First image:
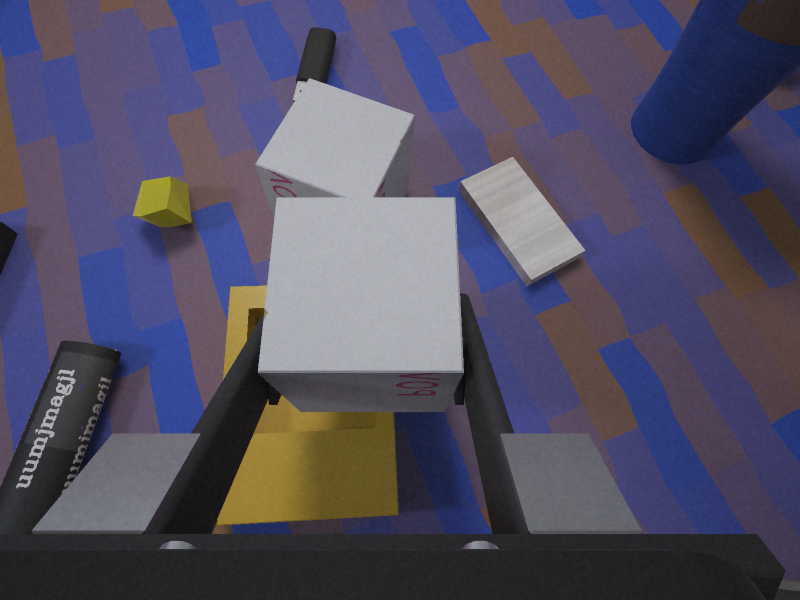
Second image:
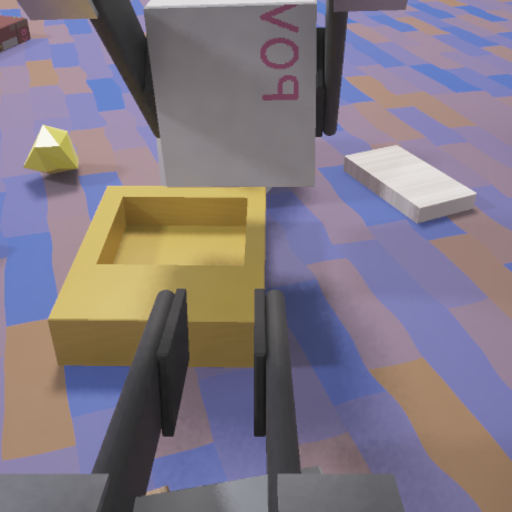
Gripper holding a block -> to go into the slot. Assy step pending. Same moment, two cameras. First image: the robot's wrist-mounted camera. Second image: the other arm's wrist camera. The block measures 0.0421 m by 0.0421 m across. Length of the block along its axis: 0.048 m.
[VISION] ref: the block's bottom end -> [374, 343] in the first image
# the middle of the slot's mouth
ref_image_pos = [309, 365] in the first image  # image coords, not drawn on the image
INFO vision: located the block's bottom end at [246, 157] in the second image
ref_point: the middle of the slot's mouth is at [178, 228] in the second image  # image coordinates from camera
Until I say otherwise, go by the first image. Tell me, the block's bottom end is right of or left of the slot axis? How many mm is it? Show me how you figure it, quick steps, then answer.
Lower end at [374, 343], slot at [309, 365]
Gap along the axis ≈ 25.3 mm
Pushed straight in, it lands at [374, 363]
Its miss has a component of 64.5 px right
Scale that way ≈ 2.84 px/mm
Offset = 64.5 / 2.84 = 22.7 mm
Answer: right, 22.7 mm
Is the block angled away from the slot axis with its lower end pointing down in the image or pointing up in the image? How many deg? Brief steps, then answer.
Lower end at [374, 343]
30 mm back along its center line: [368, 308]
If it were straight, that would be at [373, 309]
The difference has a component of 0.5 px up in the image
At about 3.7 px/mm, that's 0.5 / 3.7 = 0.1 mm
Its upper end leans asin(0.1 / 30) = 0° that way
Answer: 0 degrees
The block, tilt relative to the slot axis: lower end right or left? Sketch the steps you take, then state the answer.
Lower end at [374, 343]
30 mm back along its center line: [368, 308]
If it were straight, that would be at [373, 309]
The difference has a component of 5.2 px left
At about 3.96 px/mm, that's 5.2 / 3.96 = 1.3 mm
Its upper end leans asin(1.3 / 30) = 2° that way, so its lower end points right
Answer: right
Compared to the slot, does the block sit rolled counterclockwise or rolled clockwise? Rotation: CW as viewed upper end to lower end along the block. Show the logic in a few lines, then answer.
Across its lower end, its midline runs from [307, 343] to [440, 343]
Matched to the slot, that would run from [307, 346] to [440, 339]
So it's rolled about 3° clockwise
Answer: clockwise
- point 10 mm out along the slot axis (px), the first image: [306, 358]
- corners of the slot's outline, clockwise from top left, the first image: [248, 308], [371, 304], [375, 428], [240, 434]
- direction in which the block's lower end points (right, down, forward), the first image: [0.00, 0.37, 0.93]
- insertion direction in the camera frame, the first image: [-0.04, 0.37, 0.93]
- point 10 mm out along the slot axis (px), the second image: [176, 201]
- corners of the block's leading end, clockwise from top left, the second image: [190, 133], [313, 131], [313, 186], [168, 187]
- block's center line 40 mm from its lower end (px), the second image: [238, 20]
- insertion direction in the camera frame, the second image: [0.00, 0.81, 0.58]
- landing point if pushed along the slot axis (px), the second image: [246, 229]
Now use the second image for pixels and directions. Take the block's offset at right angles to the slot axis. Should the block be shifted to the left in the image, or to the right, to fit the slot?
It should be shifted to the left.
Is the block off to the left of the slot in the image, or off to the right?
It's off to the right.
